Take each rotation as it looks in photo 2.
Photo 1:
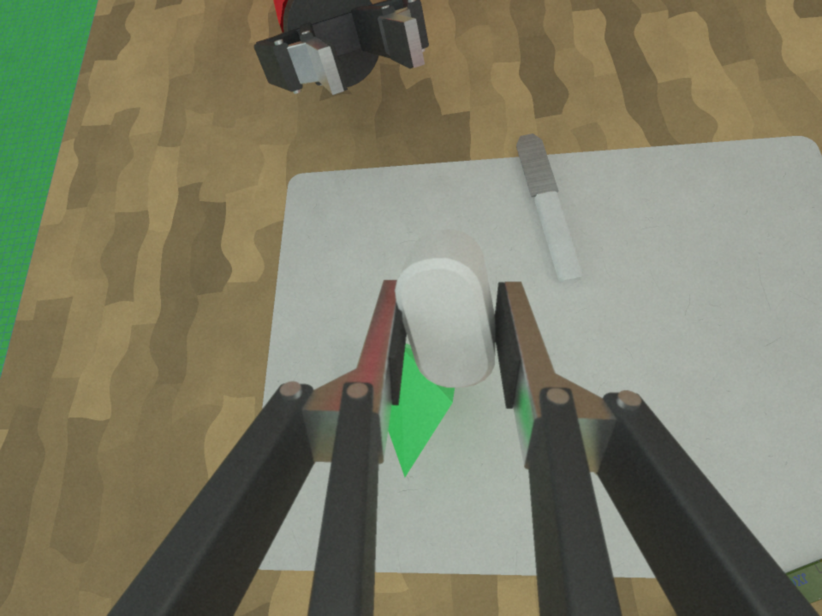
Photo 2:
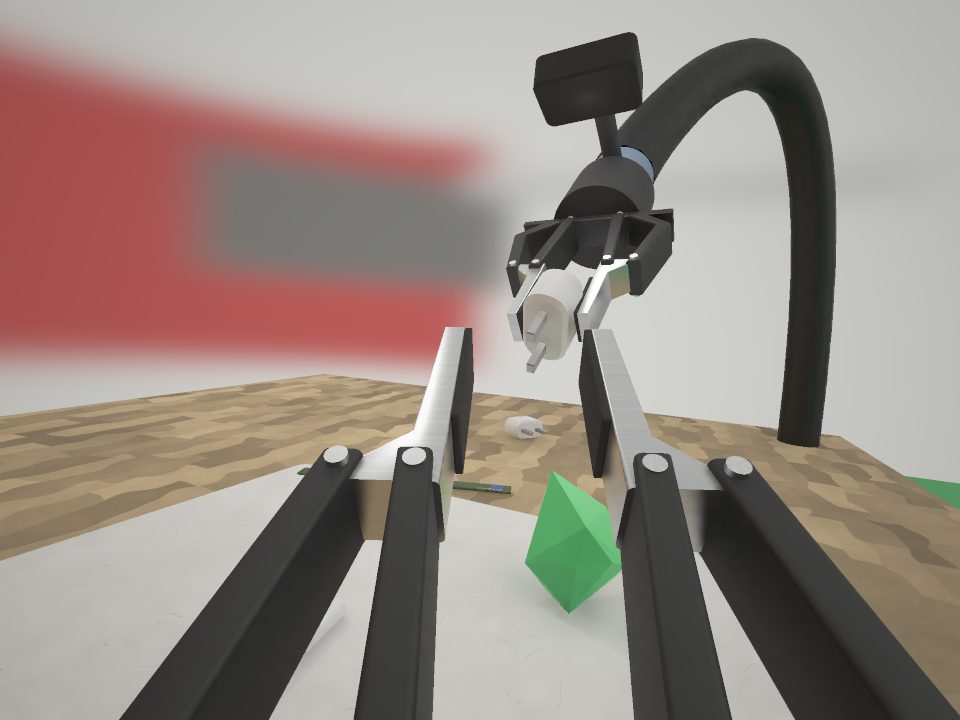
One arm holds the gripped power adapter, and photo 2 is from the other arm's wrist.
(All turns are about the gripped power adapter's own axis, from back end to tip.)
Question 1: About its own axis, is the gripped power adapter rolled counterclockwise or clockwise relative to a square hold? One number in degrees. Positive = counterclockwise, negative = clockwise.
-13.8
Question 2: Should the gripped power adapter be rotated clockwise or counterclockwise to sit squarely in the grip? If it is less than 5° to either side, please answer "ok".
Counterclockwise
